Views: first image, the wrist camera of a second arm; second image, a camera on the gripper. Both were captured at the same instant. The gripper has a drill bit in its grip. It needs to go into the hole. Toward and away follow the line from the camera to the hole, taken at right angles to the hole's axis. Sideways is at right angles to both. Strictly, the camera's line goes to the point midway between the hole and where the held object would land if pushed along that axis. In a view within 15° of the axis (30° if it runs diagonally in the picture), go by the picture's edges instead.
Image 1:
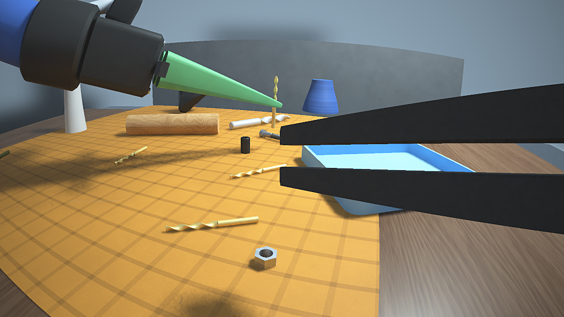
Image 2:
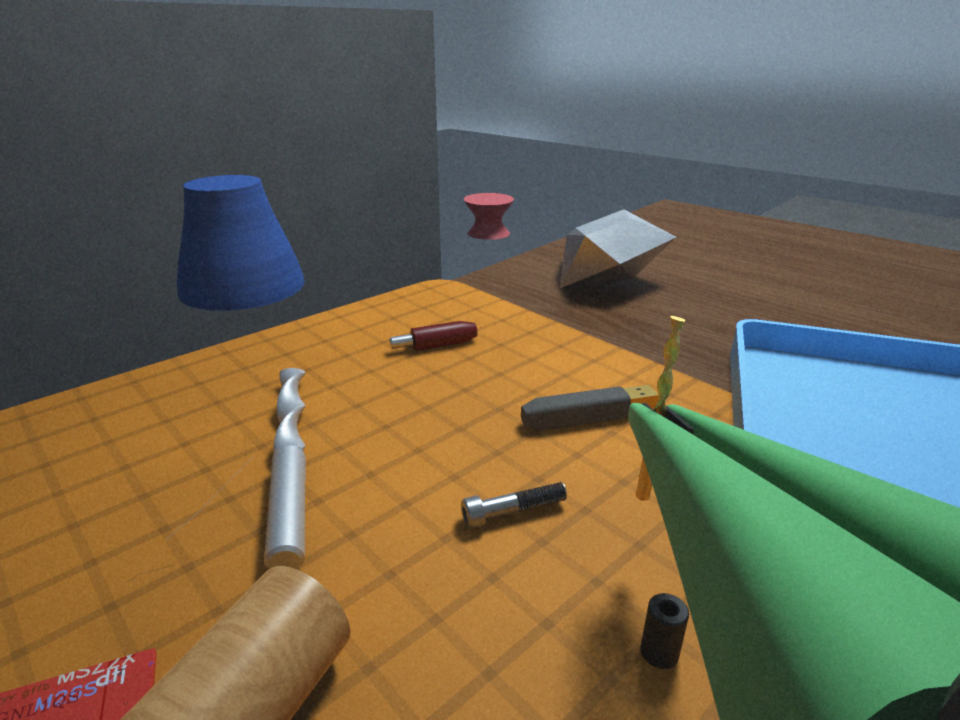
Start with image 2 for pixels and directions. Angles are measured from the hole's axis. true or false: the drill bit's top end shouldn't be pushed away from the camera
true
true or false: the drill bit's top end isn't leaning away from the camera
false
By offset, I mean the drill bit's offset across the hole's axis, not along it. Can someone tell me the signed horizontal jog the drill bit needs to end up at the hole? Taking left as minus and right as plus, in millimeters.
+10.7 mm
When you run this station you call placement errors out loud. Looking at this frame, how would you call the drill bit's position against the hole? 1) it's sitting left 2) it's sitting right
1
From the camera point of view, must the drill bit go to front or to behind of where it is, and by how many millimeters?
To front, 28.2 mm
